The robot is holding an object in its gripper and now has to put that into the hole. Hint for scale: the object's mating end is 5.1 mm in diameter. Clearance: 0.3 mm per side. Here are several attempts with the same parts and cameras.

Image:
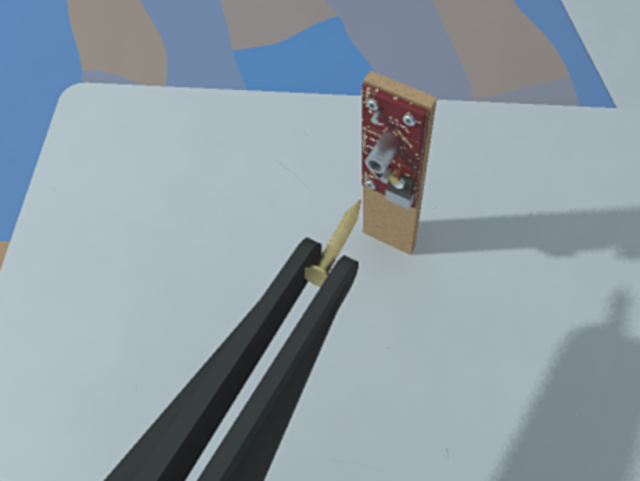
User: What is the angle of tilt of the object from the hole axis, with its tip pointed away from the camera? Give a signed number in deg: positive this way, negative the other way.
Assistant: 6

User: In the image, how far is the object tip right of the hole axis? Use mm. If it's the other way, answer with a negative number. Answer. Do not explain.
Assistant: 2.2

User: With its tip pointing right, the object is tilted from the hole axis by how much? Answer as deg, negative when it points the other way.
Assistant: -3

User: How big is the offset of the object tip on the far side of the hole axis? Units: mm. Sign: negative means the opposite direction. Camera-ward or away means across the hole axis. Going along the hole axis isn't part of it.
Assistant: 0.1
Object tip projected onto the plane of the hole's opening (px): (379, 169)
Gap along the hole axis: 15.1 mm

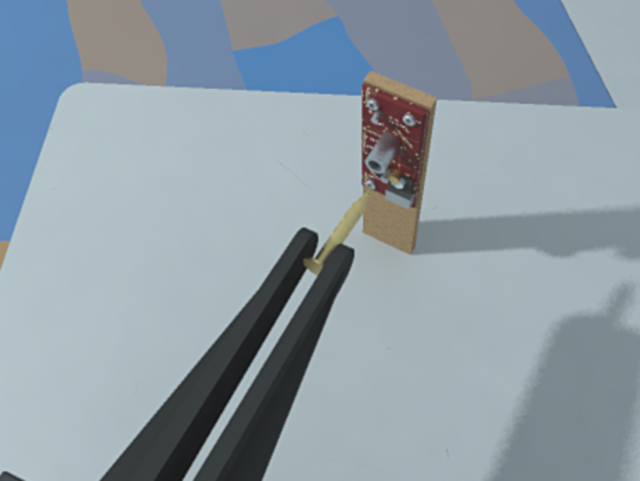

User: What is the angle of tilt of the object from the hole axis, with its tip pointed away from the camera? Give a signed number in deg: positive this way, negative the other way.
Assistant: -2

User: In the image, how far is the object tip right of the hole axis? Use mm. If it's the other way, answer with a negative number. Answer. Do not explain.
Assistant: 3.3

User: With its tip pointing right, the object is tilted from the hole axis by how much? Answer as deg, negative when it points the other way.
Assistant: 2

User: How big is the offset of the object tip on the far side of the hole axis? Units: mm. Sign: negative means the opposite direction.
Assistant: -1.0
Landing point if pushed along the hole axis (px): (383, 169)
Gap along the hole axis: 10.9 mm

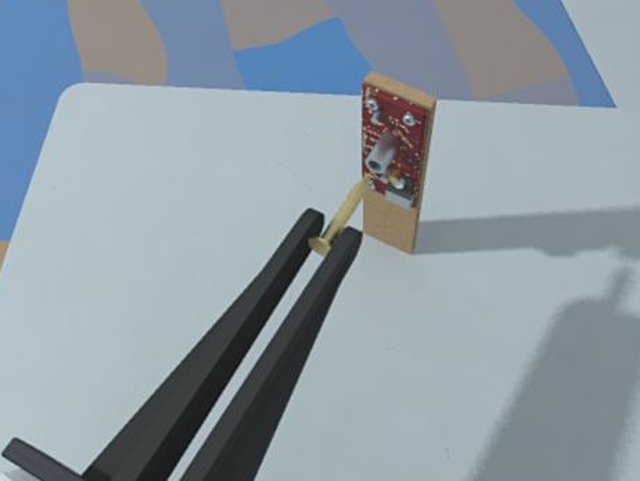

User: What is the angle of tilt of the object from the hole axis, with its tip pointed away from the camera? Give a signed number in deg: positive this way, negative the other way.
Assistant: 0

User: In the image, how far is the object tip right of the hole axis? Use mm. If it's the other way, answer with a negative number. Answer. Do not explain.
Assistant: 0.0

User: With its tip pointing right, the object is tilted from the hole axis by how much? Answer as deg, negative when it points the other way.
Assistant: 0

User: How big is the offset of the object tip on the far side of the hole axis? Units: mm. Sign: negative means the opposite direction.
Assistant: 0.0
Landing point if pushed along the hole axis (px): (375, 165)
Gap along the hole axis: 3.7 mm

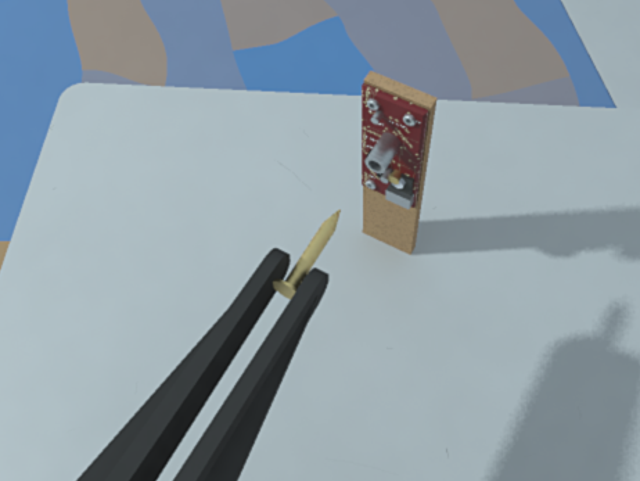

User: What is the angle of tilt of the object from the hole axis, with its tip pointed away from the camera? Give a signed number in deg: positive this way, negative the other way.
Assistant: 0

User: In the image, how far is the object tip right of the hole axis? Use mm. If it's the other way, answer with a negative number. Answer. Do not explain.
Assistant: -2.0

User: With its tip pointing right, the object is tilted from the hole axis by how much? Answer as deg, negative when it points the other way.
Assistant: 0

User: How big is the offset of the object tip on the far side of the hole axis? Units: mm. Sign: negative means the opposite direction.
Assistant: -2.9
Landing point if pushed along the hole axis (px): (372, 159)
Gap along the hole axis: 24.3 mm

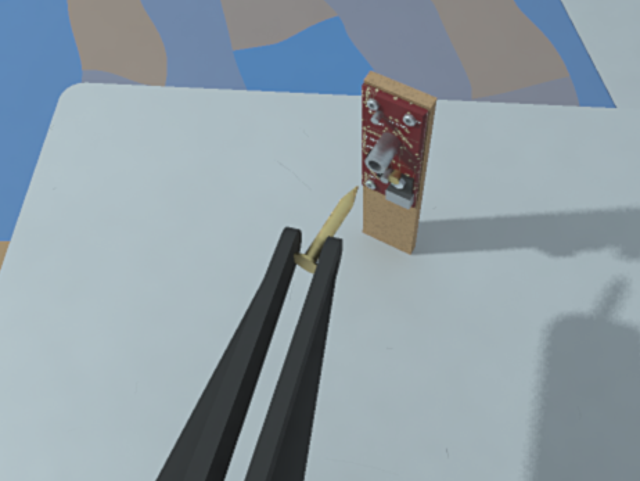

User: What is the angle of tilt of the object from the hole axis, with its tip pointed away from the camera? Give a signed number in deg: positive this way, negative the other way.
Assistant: -2

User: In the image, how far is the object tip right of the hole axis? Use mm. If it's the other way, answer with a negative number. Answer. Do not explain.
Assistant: -1.3

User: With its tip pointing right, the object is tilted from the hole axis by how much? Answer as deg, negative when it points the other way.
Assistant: 0

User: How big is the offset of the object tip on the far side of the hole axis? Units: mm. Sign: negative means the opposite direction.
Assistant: -0.4
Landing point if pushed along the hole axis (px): (372, 163)
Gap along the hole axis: 11.3 mm

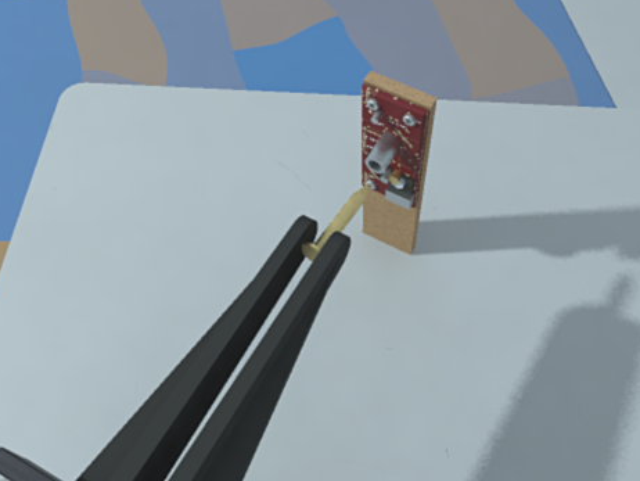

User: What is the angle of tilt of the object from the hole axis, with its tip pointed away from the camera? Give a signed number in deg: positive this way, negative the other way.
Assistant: 1

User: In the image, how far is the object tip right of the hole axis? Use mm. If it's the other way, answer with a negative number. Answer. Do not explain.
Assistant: 1.8

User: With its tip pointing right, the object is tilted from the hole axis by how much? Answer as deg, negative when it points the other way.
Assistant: 4
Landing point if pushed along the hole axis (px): (379, 168)
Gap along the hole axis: 7.7 mm

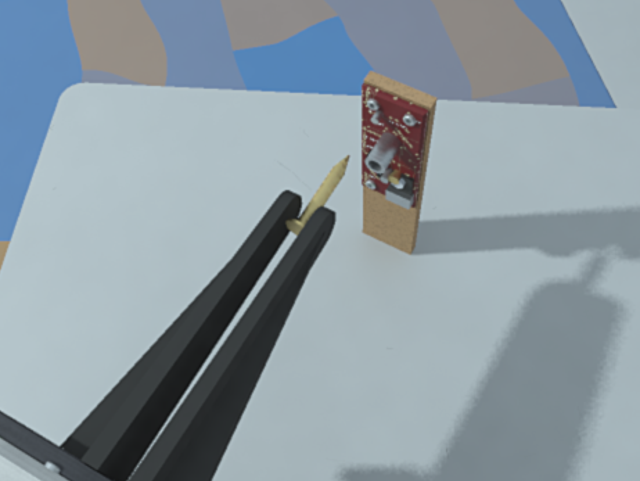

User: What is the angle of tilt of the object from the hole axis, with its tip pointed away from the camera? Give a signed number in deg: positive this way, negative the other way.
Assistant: -4

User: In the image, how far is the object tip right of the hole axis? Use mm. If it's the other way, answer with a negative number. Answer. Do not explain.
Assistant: -10.0

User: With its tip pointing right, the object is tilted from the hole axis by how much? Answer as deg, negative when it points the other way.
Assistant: 0

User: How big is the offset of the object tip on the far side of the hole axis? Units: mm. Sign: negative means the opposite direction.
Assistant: 3.8
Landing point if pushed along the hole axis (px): (349, 155)
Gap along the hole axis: 0.2 mm

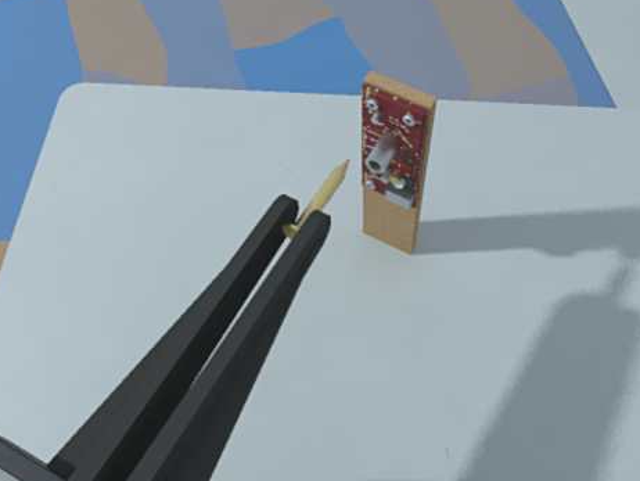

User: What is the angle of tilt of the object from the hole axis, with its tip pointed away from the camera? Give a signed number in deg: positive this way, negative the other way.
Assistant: -2

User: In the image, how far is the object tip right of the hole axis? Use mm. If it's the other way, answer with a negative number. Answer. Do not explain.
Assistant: -9.1

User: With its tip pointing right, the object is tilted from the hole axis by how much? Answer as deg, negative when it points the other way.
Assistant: 1

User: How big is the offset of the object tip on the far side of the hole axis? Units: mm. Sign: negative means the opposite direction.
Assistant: -3.7
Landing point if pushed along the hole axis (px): (357, 147)
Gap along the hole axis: 6.0 mm
